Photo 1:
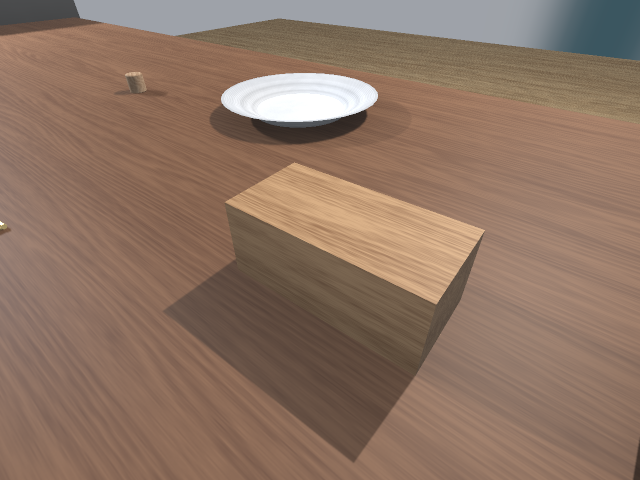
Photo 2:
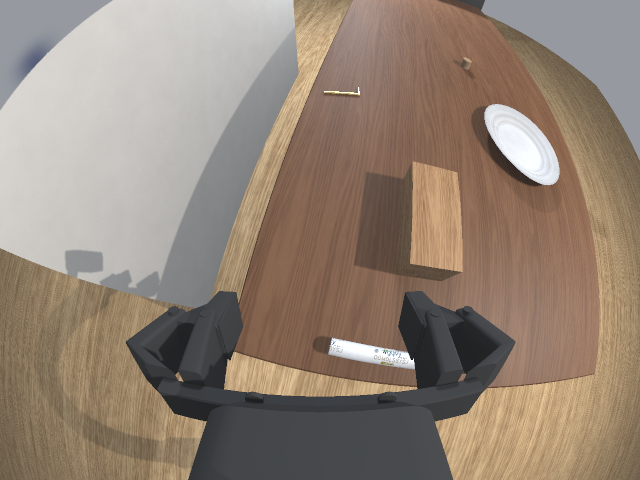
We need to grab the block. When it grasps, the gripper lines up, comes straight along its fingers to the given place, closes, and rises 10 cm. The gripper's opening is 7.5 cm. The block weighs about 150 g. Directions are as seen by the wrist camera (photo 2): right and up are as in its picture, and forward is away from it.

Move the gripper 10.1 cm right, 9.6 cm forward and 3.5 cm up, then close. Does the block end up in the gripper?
Yes.

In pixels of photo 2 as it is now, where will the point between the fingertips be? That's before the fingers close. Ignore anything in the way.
(434, 236)

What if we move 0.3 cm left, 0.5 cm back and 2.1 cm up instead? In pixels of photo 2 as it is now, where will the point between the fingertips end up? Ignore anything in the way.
(312, 266)

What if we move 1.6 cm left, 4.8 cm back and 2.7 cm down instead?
(271, 429)

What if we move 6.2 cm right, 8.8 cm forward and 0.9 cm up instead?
(396, 268)

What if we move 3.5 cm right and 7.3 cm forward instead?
(367, 283)

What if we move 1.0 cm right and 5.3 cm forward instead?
(335, 289)

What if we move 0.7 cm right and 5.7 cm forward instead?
(330, 288)

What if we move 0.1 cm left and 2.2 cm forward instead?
(318, 300)
